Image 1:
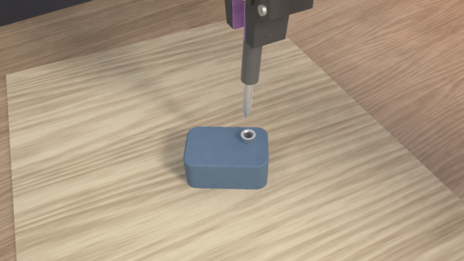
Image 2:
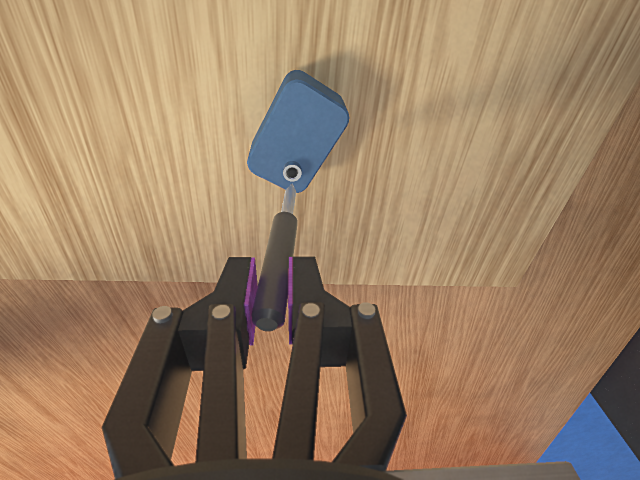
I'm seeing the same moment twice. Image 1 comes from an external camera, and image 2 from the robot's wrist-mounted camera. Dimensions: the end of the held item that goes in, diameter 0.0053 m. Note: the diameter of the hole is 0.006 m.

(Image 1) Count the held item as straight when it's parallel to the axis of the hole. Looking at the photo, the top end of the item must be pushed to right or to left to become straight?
left
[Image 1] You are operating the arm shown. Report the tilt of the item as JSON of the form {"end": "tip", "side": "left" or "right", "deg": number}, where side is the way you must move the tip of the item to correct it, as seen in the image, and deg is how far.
{"end": "tip", "side": "right", "deg": 4}
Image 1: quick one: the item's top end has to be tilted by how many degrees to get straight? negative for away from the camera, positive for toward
-4°
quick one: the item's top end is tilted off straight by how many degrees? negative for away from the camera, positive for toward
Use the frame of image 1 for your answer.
+4°
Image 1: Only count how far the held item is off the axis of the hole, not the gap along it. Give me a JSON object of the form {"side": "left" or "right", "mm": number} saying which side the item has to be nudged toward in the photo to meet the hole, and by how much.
{"side": "right", "mm": 1}
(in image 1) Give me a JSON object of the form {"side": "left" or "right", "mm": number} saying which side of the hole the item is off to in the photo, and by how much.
{"side": "left", "mm": 1}
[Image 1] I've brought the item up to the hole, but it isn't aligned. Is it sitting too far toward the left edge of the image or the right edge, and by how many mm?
The left edge, 1 mm
